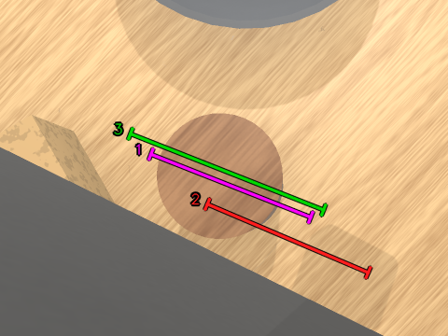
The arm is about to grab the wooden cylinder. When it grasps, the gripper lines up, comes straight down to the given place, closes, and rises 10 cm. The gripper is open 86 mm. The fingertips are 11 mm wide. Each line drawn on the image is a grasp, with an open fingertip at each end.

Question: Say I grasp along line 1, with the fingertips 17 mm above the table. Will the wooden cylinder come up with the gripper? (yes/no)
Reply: yes
